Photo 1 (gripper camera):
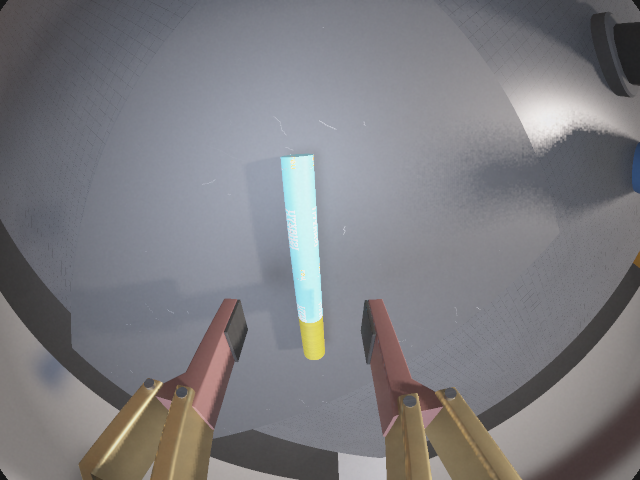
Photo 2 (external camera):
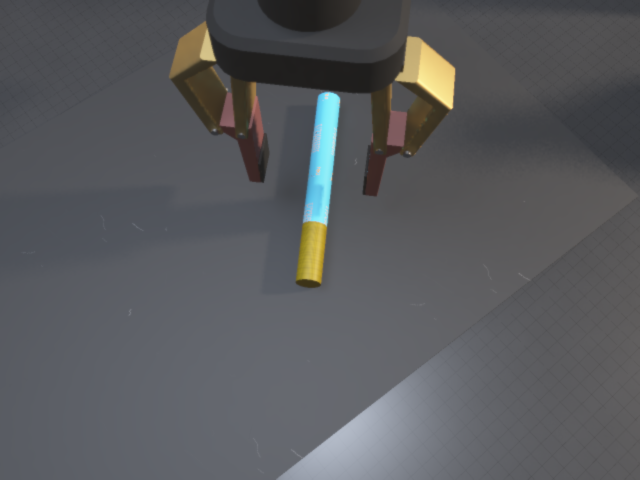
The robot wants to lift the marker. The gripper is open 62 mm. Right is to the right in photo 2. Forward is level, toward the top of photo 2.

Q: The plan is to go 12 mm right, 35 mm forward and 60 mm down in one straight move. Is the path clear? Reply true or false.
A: false
